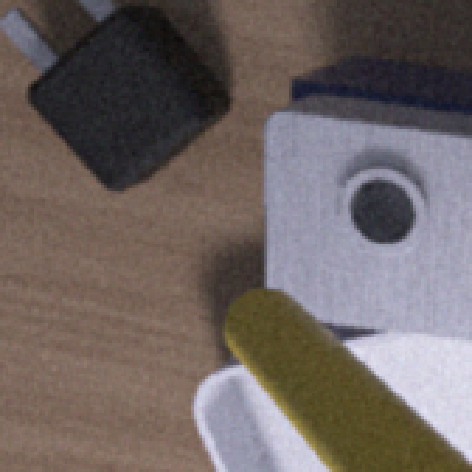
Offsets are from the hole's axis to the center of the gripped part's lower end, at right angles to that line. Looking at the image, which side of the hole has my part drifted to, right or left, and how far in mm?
Right, 1.4 mm
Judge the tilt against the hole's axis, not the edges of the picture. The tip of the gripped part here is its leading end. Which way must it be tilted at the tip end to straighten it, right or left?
right
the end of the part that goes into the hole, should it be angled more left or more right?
right
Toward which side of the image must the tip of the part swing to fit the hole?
Right
